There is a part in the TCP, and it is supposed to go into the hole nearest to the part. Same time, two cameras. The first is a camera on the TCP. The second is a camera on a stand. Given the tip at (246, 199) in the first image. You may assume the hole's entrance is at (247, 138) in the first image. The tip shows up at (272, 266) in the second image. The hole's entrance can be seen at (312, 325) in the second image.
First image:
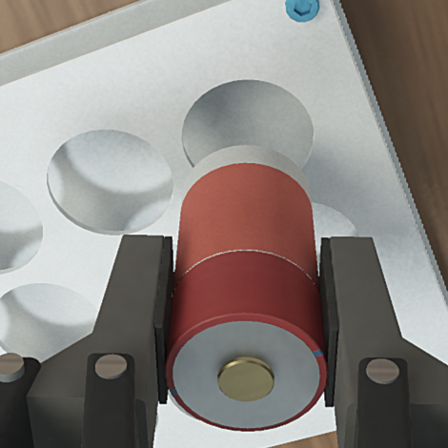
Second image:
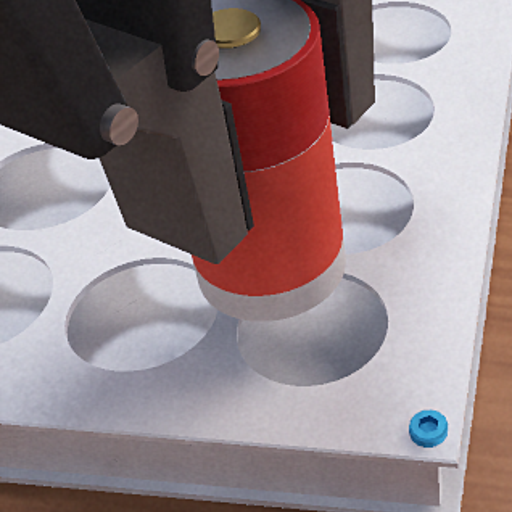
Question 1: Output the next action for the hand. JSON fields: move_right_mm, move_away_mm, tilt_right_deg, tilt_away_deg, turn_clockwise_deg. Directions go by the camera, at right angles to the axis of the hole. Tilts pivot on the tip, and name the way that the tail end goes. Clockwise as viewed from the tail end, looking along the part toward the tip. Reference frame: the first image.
{"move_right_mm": 0.2, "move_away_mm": -7.3, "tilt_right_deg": 0, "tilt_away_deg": 0, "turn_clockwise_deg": 0}
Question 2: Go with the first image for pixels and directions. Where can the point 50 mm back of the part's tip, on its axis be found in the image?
(245, 376)
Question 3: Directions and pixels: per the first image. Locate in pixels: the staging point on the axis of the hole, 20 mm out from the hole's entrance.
(247, 192)
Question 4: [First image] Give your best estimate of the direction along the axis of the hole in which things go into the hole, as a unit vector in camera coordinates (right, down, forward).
[0.05, -0.54, 0.84]
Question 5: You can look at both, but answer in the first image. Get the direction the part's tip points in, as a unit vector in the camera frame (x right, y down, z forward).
[0.05, -0.54, 0.84]
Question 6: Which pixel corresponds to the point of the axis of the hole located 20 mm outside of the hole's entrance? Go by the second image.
(301, 248)
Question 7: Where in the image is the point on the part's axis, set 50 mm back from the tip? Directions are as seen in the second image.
(230, 31)
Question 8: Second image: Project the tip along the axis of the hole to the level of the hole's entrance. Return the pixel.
(280, 310)
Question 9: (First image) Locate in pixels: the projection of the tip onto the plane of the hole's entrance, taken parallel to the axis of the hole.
(246, 167)
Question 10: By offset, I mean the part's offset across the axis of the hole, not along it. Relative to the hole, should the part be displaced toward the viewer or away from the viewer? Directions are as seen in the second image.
Toward the viewer
